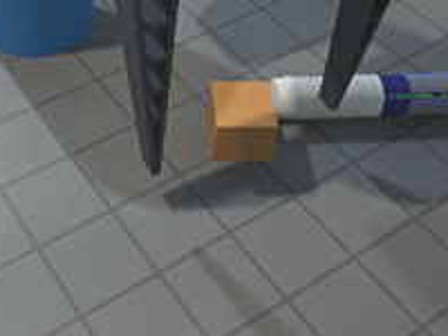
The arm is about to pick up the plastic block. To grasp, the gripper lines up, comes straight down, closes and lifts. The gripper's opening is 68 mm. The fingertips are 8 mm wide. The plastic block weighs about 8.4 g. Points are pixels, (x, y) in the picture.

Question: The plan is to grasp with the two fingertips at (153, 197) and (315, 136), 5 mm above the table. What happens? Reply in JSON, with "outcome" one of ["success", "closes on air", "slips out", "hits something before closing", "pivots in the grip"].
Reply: {"outcome": "slips out"}
